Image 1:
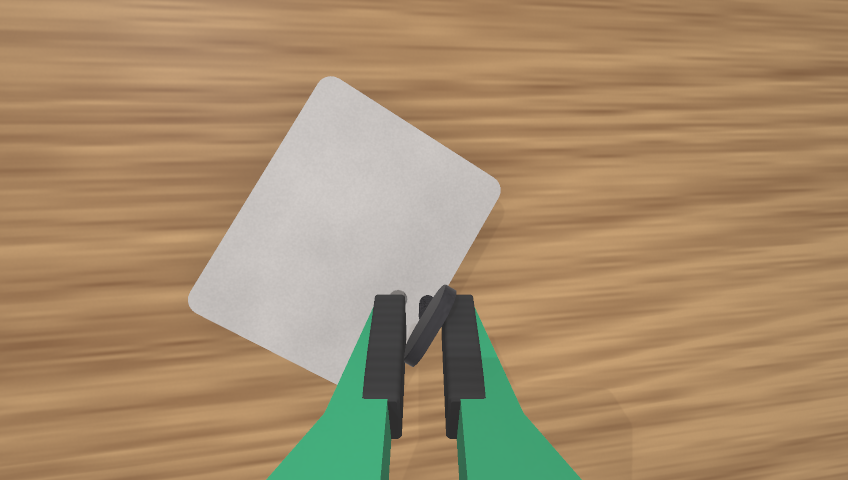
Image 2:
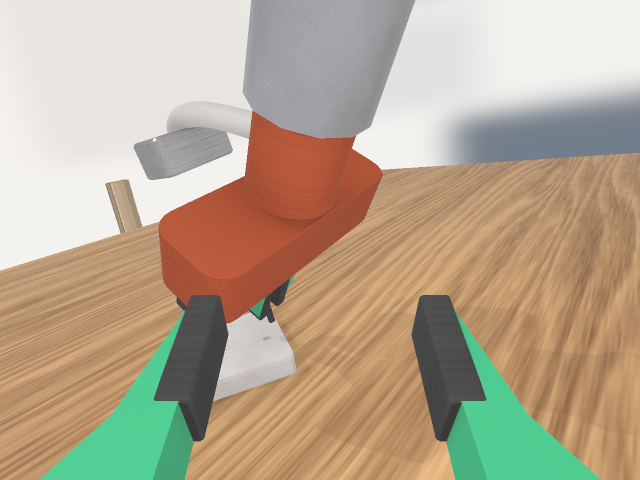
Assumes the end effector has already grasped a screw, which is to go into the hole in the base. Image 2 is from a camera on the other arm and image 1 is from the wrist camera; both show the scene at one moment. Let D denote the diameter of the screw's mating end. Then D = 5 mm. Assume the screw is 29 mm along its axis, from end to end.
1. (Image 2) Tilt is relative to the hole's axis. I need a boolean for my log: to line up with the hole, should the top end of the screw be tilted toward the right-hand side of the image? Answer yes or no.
yes

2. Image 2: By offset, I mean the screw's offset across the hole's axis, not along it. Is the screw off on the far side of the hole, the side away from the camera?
Yes

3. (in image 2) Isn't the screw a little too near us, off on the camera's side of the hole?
No

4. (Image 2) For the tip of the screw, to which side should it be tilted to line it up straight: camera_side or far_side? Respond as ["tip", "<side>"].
["tip", "camera_side"]

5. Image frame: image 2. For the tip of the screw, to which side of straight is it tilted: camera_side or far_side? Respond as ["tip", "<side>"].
["tip", "far_side"]

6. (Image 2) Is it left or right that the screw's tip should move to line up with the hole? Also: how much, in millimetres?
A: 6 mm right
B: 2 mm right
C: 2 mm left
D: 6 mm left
D

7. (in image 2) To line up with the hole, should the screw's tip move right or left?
Left

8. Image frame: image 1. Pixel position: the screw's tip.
(427, 302)

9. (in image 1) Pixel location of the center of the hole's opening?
(397, 299)

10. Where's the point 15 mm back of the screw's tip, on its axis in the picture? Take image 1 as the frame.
(428, 317)

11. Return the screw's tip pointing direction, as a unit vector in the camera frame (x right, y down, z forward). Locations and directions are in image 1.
[0.00, -0.08, 1.00]

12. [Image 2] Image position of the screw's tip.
(272, 320)

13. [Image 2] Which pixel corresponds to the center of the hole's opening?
(266, 338)

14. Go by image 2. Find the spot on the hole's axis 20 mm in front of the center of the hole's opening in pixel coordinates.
(261, 312)

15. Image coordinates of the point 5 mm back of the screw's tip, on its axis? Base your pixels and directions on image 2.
(270, 315)

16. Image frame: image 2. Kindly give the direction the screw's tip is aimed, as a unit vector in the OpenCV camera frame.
[0.22, 0.88, 0.41]

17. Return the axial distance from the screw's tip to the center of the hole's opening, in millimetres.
9 mm

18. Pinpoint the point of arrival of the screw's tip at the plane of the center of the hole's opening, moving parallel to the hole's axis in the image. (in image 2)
(274, 332)

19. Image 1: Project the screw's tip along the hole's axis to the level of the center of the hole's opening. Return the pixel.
(422, 297)
